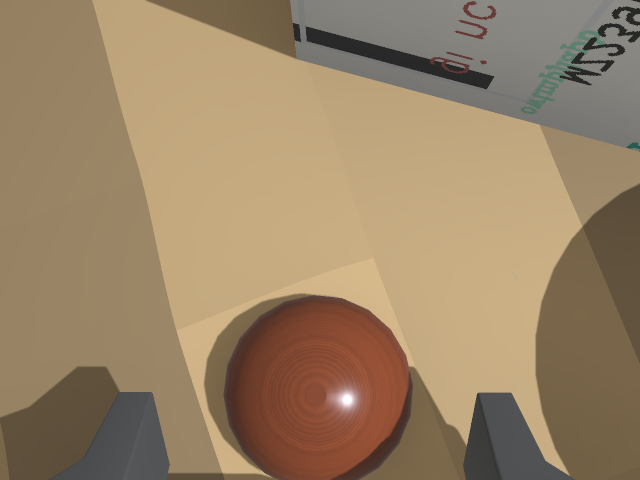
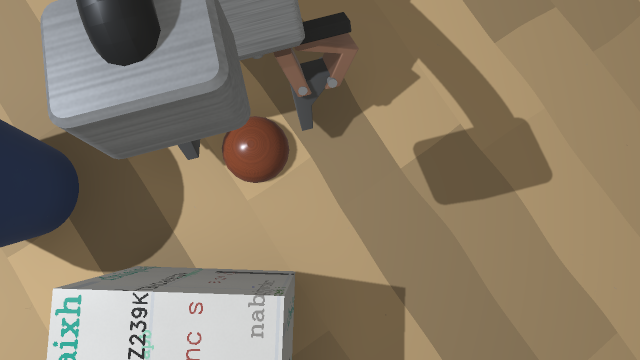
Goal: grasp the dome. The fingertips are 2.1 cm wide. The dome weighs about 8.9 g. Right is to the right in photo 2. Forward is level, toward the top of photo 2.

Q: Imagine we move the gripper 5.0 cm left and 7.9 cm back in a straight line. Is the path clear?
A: No.
